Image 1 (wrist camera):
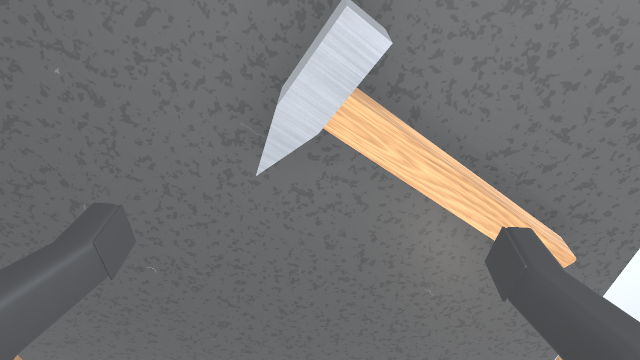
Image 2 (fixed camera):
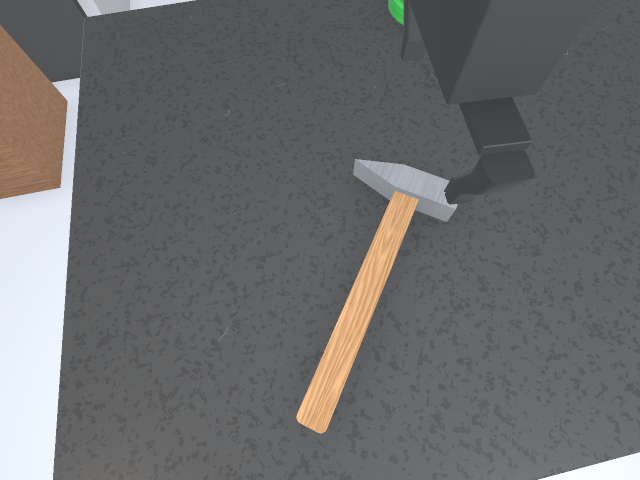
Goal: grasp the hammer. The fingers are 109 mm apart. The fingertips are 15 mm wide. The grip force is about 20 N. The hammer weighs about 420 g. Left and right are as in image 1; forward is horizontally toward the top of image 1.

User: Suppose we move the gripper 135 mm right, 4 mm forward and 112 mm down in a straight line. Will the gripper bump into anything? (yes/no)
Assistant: yes
